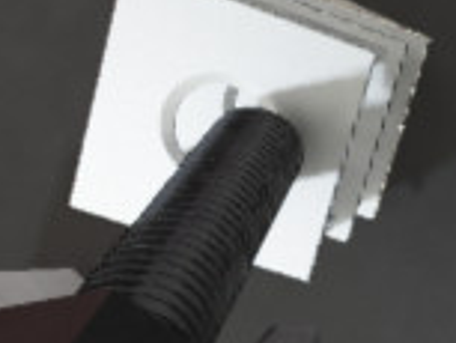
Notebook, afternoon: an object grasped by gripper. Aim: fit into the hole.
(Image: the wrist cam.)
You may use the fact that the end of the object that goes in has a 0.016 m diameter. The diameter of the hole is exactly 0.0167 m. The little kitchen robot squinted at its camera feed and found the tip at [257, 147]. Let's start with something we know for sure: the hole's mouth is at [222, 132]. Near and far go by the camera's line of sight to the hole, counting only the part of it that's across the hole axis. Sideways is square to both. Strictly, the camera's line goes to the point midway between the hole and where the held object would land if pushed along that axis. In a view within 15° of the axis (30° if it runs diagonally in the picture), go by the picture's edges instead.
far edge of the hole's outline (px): [178, 150]
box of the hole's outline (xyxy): [171, 84, 271, 179]
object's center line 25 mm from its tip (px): [219, 207]
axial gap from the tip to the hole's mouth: 2.7 mm
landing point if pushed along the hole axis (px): [262, 145]
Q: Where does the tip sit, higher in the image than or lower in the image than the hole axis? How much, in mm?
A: 4.6 mm lower
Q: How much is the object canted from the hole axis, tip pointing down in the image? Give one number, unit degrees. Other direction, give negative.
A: -13
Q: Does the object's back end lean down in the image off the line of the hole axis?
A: yes
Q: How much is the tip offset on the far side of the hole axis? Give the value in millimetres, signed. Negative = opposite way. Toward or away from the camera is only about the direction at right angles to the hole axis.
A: -5.3
